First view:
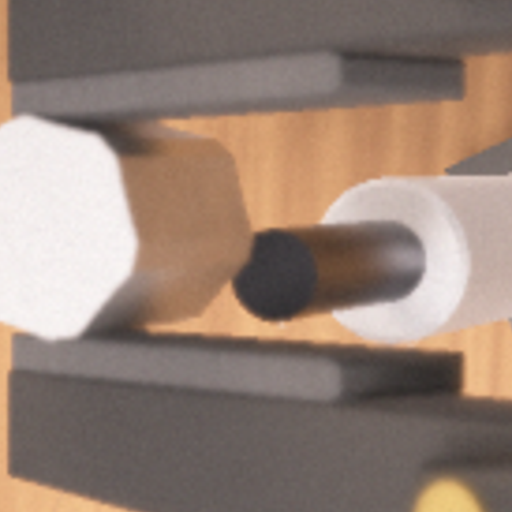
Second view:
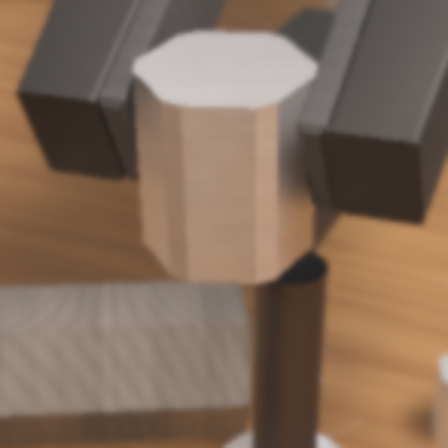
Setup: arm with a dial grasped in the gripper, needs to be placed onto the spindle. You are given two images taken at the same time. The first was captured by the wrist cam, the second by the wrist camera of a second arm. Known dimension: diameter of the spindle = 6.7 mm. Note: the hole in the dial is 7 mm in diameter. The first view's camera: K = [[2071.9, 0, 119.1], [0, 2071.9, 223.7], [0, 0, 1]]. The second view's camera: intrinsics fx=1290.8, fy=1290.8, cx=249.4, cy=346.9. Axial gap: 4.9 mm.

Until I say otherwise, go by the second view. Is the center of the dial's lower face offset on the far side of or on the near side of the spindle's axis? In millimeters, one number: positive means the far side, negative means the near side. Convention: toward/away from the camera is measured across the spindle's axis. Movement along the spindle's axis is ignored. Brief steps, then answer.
The second view: leading end at (228, 241), spindle at (291, 265)
The first view: leading end at (165, 221), spindle at (273, 275)
Let g be the gap along the axis, d the offset away from the second view's camera, and s the offset to the right in the second view
s ≈ -5.6 mm
In the second view it looks 1.9 mm out along the axis: 0.86 g + 0.5 d + 0.01 s = 1.9
In the first view it looks 7.0 mm out along the axis: 0.4 g - 0.9 d - 0.17 s = 7.0
Solving: g = 4.9 mm, d = -4.5 mm
Answer: -4.5
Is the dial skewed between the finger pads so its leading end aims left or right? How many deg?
Left, 2 degrees
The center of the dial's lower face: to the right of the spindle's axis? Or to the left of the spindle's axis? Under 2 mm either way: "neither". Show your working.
Leading end at (228, 241), spindle at (291, 265)
Gap along the axis ≈ 4.9 mm
Pushed straight on, it lands at (228, 290)
Its miss has a component of 63.3 px left
Scale that way ≈ 11.25 px/mm
Offset = 63.3 / 11.25 = 5.6 mm
Answer: Left
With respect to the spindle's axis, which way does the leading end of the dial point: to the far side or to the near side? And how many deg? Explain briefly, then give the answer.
If it were straight, the dial would be seen about 61° from end-on
It's seen about 57° from end-on
Its tail end leans 61 - 57 = 4° to the near side, so its leading end points to the far side
Answer: Far side, 4 degrees
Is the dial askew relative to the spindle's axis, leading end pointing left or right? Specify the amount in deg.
Right, 1 degree
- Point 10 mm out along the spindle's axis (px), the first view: (213, 283)
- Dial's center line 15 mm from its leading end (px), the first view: (48, 227)
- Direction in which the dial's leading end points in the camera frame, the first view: [0.52, -0.03, 0.85]
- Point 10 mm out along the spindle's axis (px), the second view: (296, 165)
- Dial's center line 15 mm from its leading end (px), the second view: (225, 79)
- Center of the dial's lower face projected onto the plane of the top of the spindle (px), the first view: (195, 219)
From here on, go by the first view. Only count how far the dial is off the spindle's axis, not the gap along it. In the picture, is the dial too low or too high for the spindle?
It's too high in the picture.
